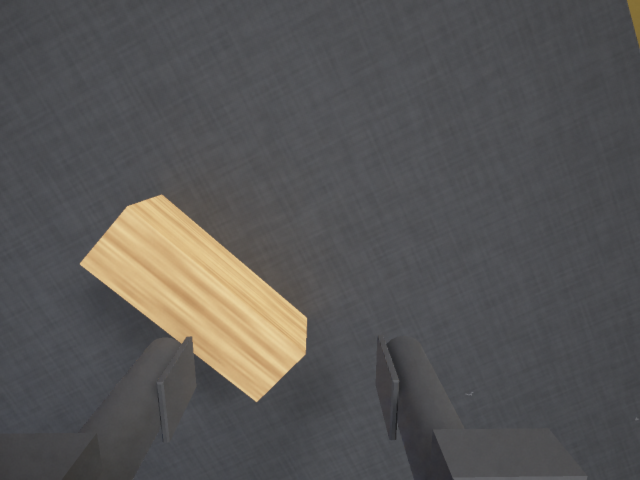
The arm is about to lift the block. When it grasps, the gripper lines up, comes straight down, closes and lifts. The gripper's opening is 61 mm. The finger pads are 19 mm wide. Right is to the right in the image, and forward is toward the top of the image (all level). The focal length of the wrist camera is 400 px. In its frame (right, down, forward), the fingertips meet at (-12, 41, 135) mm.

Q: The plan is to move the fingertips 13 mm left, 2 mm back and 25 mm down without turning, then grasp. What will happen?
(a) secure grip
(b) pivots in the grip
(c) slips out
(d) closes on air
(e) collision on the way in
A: a

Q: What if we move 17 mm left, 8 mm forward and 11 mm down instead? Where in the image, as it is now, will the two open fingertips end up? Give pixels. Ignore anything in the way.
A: (154, 324) and (324, 323)

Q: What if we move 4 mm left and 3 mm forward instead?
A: (182, 352) and (364, 351)
